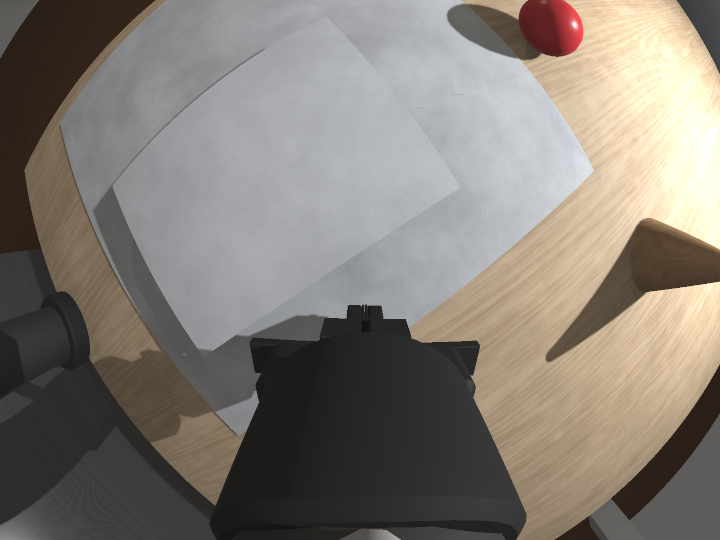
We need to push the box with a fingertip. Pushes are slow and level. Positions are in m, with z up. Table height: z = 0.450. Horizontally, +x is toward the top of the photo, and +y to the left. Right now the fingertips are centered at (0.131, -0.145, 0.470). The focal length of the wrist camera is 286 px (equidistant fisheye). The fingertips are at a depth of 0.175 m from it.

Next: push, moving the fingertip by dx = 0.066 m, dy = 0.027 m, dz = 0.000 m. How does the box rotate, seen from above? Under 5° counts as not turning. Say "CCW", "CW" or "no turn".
CCW

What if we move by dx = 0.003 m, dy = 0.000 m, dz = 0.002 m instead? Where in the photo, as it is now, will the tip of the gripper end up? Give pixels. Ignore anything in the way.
(364, 313)

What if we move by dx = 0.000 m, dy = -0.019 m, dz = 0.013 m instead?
(397, 323)
